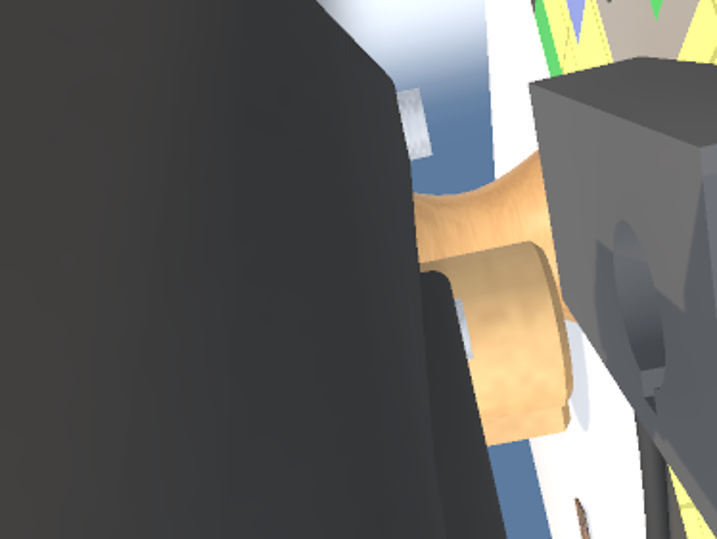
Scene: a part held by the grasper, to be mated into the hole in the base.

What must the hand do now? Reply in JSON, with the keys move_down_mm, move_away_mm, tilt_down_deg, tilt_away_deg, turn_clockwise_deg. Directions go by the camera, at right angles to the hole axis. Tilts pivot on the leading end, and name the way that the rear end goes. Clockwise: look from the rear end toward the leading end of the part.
{"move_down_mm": 0.0, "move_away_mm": 0.0, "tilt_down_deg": 0, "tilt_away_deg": 1, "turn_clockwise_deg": 0}
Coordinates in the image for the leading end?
[554, 321]
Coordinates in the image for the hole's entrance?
[637, 304]
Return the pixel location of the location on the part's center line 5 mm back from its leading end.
[513, 329]
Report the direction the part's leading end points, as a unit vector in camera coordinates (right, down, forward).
[0.97, -0.20, -0.11]
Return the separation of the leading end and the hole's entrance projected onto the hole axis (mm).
10
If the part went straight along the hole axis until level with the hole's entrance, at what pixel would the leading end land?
[637, 304]
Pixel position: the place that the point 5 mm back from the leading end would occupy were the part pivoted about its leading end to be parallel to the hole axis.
[513, 329]
